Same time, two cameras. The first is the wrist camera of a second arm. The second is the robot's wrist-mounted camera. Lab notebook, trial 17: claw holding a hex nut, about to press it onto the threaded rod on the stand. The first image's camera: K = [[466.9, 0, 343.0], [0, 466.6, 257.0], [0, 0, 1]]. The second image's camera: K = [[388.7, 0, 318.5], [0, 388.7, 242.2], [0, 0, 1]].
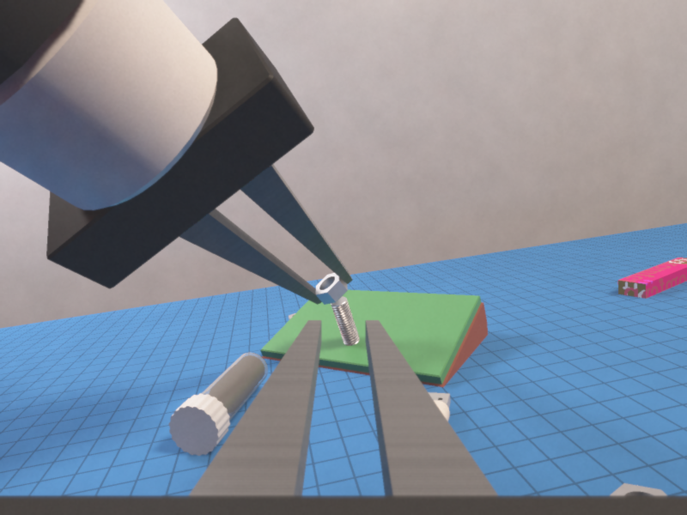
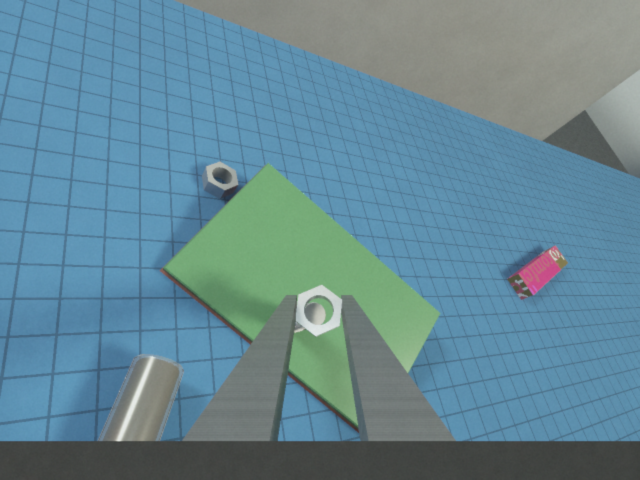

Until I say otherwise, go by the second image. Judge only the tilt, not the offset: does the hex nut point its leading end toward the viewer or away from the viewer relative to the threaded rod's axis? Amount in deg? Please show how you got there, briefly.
Leading end at (318, 312)
10 mm back along its center line: (318, 309)
If it were straight, that would be at (328, 309)
The difference has a component of 8.5 px toward the viewer
At about 2.58 px/mm, that's 8.5 / 2.58 = 3.3 mm
Its rear end leans asin(3.3 / 10) = 19° that way, so its leading end points away from the viewer
=> away, 19°
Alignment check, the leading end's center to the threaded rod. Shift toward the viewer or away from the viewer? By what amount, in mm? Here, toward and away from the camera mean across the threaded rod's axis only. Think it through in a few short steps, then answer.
The second image: leading end at (318, 312), threaded rod at (314, 314)
The first image: leading end at (336, 293), threaded rod at (338, 300)
Let g be the gap along the axis, d the offset away from the second image's camera, and s the offset downward in the second image
s ≈ -0.2 mm
In the second image it looks 1.8 mm out along the axis: 0.35 g + 0.94 d = 1.8
In the first image it looks 4.4 mm out along the axis: 0.88 g + 0.14 d - 0.46 s = 4.4
Solving: g = 4.9 mm, d = 0.1 mm
=> toward, 0.1 mm
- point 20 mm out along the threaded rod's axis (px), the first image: (328, 270)
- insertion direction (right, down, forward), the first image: [0.27, 0.87, 0.41]
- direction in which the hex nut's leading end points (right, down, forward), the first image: [0.58, 0.71, 0.40]
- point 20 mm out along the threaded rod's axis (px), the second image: (333, 307)
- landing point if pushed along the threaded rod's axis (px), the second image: (314, 313)
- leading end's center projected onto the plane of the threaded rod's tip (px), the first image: (338, 300)
